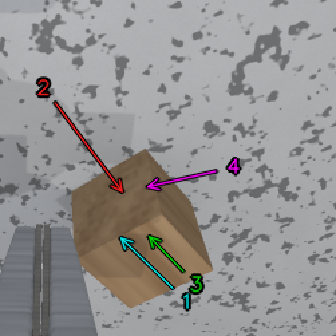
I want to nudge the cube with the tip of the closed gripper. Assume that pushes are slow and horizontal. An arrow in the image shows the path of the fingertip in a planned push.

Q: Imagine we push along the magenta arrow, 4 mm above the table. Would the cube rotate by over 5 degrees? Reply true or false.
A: true
